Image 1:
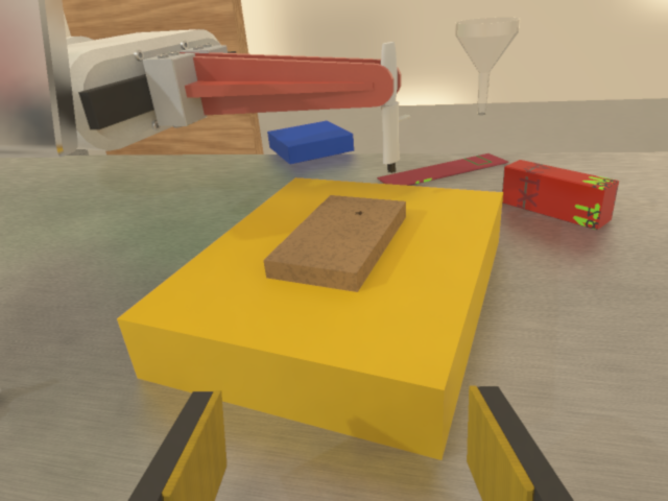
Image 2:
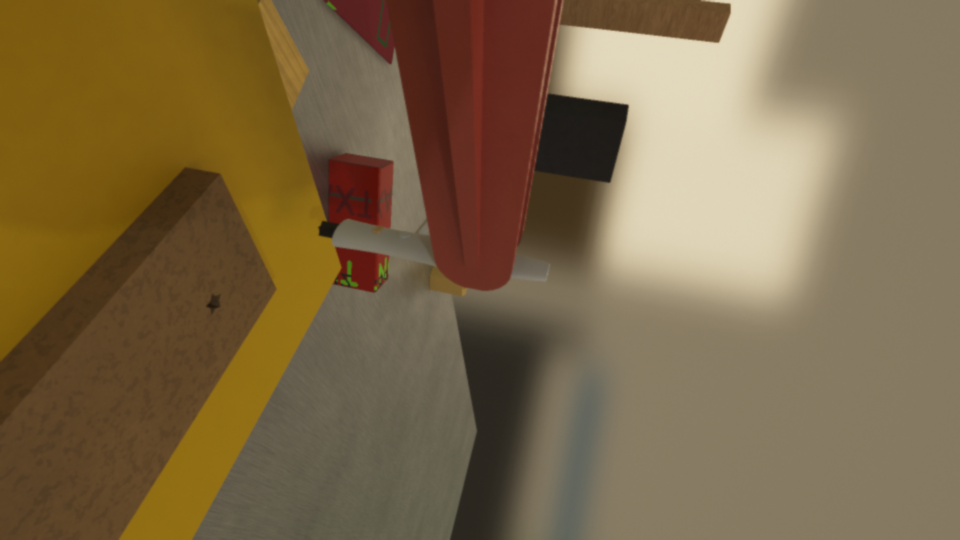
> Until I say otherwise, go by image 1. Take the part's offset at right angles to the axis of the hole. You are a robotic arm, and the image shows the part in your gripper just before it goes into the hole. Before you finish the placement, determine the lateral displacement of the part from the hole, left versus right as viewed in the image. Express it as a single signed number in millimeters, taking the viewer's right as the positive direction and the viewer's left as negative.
+14.9 mm
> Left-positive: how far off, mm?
-14.9 mm
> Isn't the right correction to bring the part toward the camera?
Yes
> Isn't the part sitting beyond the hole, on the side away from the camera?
Yes
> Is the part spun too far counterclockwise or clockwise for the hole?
Clockwise
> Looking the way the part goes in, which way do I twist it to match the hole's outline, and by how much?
Counterclockwise, 21°
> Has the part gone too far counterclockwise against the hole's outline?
No
